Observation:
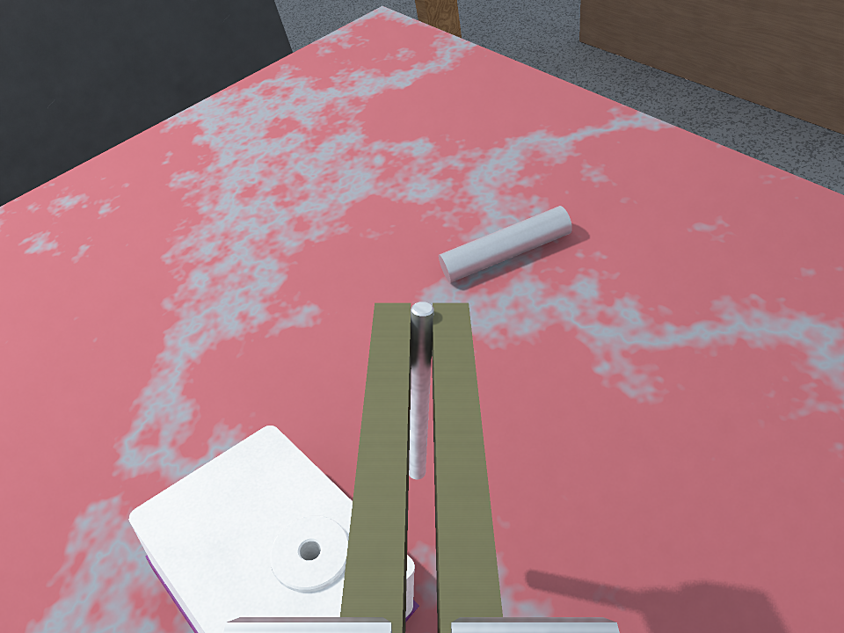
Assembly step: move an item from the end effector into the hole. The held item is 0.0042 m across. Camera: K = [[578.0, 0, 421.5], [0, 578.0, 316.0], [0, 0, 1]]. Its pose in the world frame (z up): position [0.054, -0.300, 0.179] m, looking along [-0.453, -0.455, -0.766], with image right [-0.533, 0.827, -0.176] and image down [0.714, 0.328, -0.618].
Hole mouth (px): (310, 549)
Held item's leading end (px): (416, 472)
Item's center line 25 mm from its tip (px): (419, 401)
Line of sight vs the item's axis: 36°
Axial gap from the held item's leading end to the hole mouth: 17.7 mm
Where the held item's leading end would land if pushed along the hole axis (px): (415, 514)

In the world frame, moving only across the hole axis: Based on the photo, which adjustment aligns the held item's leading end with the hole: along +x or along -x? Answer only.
+x

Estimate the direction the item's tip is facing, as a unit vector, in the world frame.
[0.28, -0.05, -0.96]

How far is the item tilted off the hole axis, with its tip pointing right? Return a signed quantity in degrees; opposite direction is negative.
0

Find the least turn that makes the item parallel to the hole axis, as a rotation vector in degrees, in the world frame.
[0, 0, 0]

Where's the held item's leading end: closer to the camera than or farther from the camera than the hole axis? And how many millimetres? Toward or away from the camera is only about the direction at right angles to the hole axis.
6.4 mm farther

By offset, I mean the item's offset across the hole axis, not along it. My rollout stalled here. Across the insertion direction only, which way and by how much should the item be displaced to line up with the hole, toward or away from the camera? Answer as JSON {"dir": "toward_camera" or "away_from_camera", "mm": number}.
{"dir": "toward_camera", "mm": 6.4}

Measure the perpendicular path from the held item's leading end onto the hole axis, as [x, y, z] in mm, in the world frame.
[21.5, -15.5, 7.2]

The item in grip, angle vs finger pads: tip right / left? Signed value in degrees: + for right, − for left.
-2
